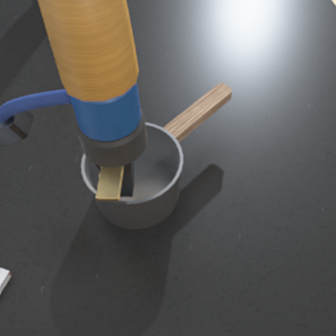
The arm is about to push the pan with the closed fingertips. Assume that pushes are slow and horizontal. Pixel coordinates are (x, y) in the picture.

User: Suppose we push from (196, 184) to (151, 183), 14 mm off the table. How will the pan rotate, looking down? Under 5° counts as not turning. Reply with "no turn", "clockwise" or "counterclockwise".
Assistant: no turn
